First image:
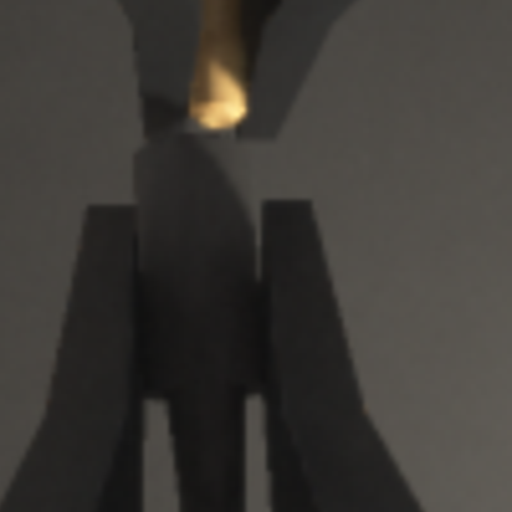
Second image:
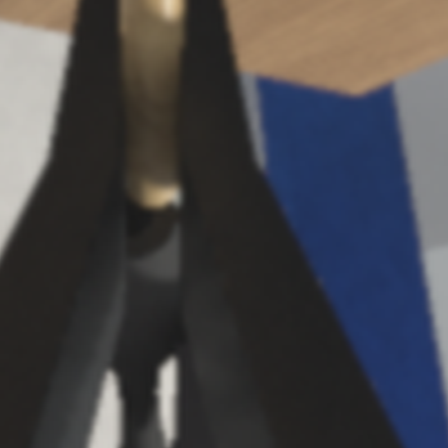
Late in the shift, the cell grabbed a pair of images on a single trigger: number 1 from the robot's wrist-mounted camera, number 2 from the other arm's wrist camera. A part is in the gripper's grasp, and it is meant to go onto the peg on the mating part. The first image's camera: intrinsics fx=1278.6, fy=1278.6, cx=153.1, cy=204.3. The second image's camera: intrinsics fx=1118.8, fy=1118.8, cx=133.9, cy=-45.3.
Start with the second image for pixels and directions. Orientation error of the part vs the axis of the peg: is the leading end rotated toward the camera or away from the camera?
away
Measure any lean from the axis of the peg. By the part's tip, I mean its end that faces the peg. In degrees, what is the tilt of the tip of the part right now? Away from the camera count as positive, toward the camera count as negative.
+4°
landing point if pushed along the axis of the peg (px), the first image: (190, 118)
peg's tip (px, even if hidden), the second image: (151, 189)
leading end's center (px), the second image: (126, 215)
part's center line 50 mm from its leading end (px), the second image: (141, 431)
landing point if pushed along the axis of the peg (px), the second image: (125, 196)
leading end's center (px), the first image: (191, 154)
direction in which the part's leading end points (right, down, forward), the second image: [-0.04, -0.77, -0.64]
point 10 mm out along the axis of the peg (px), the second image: (151, 238)
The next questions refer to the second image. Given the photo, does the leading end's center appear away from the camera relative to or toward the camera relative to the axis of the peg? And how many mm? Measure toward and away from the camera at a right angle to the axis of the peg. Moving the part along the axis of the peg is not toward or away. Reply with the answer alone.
toward, 1 mm
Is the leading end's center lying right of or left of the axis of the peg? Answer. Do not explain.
left
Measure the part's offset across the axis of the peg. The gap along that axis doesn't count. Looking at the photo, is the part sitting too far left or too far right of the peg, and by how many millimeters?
Too far left, 3 mm
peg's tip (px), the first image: (217, 121)
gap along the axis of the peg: 4 mm
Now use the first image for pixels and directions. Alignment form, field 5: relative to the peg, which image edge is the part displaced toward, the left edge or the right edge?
Left edge
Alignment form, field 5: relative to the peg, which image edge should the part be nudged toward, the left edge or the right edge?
Right edge
